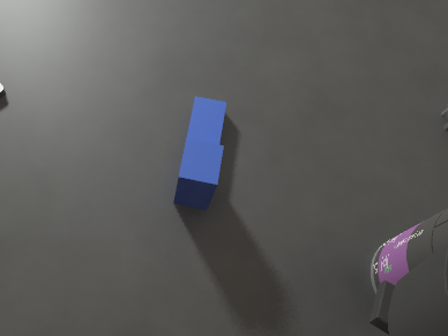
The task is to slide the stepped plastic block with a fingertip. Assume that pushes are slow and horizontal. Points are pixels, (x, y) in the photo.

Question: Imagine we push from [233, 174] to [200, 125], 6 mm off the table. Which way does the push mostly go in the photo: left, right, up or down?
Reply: up

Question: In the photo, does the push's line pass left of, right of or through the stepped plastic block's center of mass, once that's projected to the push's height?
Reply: Right of it

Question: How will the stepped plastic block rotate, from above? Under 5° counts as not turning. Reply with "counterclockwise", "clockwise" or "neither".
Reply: counterclockwise
